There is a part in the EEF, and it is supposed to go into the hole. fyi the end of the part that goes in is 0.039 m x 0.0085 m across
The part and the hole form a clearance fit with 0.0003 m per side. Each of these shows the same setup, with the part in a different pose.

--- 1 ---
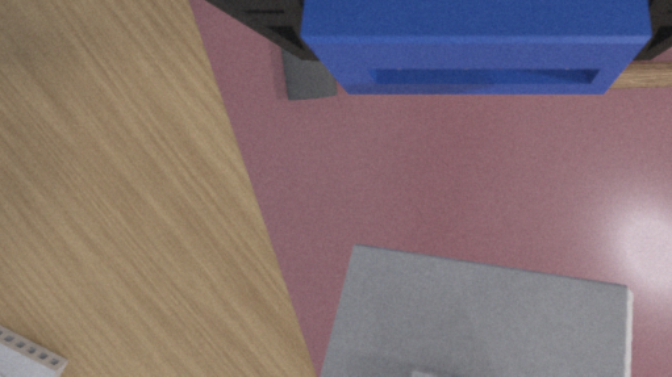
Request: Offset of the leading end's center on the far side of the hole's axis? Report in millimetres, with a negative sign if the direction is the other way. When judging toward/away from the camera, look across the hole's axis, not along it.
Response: -8.2

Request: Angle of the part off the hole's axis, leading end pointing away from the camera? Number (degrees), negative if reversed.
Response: 5

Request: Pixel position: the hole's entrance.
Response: (483, 76)

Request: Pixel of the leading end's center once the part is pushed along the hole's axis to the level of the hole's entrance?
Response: (485, 61)

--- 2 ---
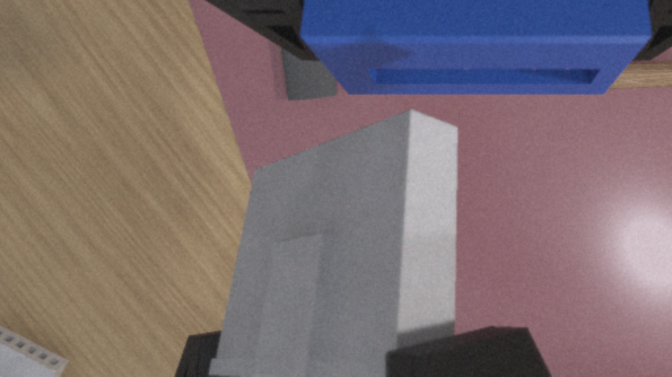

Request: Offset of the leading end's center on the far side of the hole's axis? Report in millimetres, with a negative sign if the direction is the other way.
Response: -5.6

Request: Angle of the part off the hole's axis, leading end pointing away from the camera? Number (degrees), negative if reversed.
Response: 8

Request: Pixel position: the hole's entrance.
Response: (483, 76)

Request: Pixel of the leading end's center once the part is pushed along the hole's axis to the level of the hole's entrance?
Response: (353, 61)

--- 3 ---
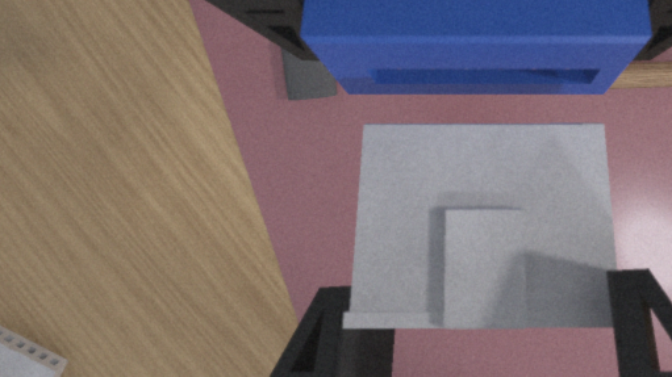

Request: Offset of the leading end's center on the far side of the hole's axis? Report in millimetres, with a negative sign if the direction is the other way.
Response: 0.0

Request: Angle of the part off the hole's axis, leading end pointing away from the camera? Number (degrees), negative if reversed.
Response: 0

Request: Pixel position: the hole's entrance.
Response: (483, 76)

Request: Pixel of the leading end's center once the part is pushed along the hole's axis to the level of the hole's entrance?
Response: (483, 76)

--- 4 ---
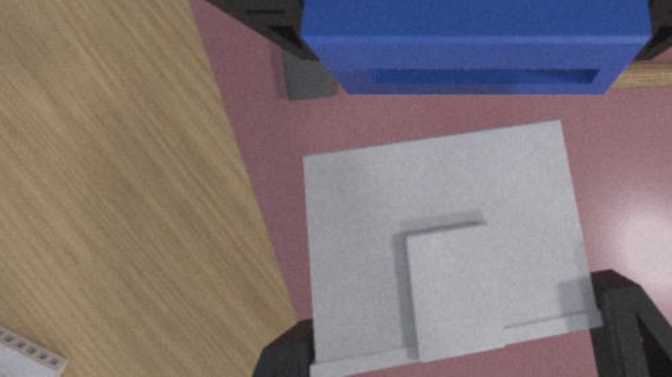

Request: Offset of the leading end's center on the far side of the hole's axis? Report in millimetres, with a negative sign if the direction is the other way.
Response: -5.0

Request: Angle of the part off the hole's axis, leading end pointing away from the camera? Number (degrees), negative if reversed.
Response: -5

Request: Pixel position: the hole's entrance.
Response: (483, 76)

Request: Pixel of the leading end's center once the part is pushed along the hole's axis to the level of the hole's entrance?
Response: (436, 67)

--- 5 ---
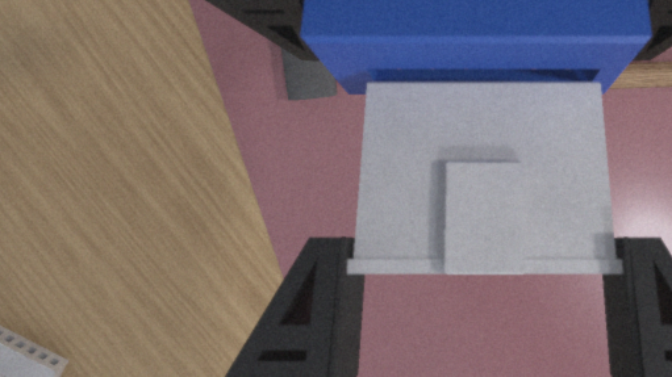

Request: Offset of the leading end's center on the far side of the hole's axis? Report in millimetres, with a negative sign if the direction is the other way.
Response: 0.0

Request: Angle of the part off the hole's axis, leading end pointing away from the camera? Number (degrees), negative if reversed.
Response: 0

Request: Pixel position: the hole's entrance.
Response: (483, 76)

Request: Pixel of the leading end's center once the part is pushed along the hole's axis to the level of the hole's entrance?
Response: (483, 76)

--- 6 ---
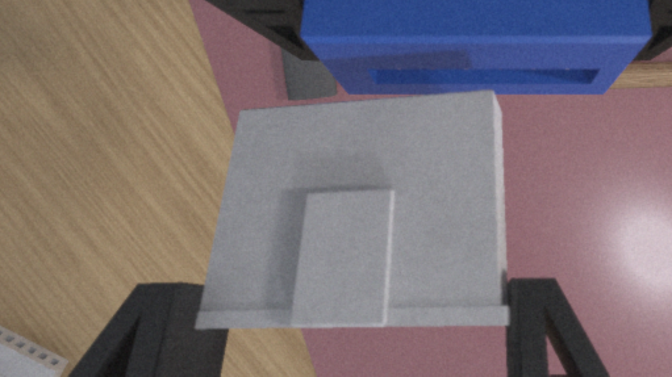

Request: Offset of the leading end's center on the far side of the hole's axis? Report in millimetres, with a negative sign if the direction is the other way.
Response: -7.9

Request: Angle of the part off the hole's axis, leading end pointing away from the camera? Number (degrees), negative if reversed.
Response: 6

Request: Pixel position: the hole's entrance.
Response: (483, 76)

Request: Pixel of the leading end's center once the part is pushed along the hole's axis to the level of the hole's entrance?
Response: (375, 58)

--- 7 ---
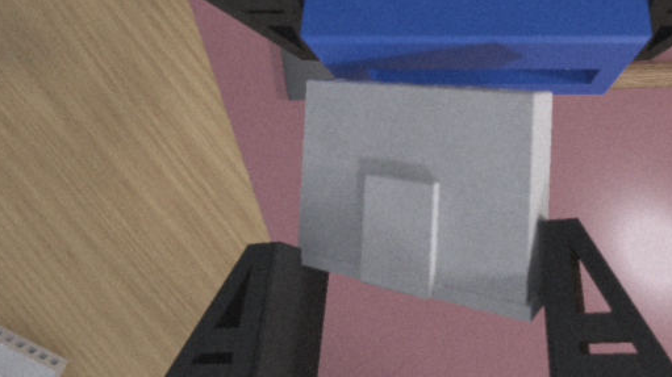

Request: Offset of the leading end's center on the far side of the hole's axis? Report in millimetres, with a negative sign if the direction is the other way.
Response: -9.7

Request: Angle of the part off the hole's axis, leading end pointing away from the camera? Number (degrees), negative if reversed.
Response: -19

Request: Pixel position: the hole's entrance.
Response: (483, 76)

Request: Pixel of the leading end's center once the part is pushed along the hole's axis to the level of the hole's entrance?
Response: (424, 57)

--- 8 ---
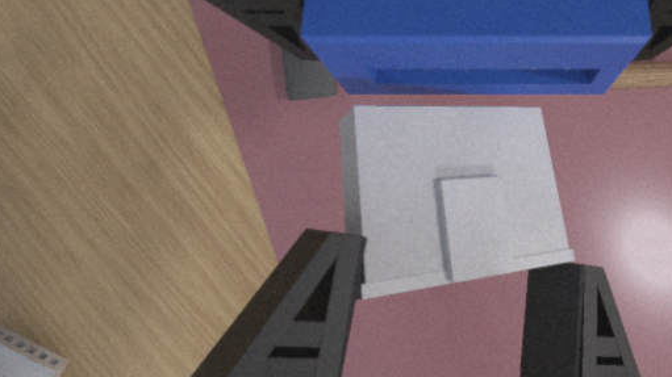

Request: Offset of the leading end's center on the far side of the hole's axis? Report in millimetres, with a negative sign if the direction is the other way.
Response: 10.3

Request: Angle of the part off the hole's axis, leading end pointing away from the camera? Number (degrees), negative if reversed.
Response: 1

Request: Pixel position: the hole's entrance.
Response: (483, 76)

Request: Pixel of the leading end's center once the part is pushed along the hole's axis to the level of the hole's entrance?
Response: (446, 92)
